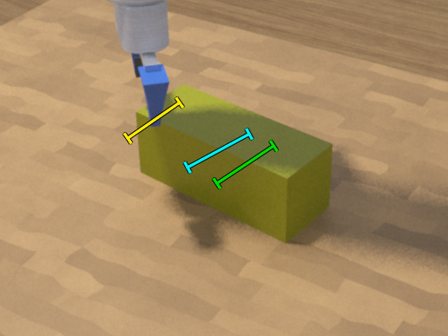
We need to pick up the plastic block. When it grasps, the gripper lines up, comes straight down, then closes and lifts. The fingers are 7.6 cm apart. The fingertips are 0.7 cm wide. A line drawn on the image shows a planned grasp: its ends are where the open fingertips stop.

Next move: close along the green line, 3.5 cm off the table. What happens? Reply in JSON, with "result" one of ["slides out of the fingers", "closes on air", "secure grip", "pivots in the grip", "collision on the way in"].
{"result": "secure grip"}
